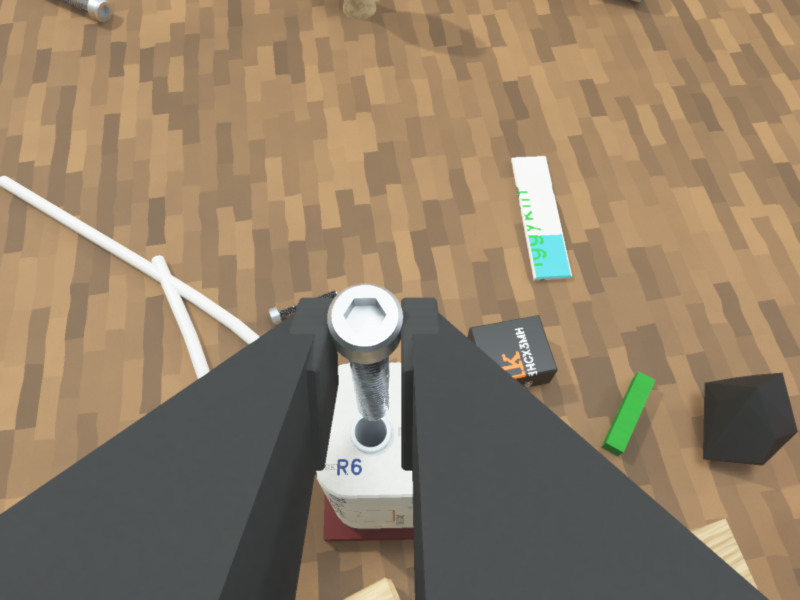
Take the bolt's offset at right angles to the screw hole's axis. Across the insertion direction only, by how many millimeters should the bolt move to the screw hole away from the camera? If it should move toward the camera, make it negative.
+2 mm
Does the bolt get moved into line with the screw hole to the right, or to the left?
left
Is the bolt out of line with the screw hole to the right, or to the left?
right
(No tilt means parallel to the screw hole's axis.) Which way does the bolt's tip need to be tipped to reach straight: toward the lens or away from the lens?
Toward the lens, by 2°.
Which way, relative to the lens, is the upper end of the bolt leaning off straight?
Toward the lens
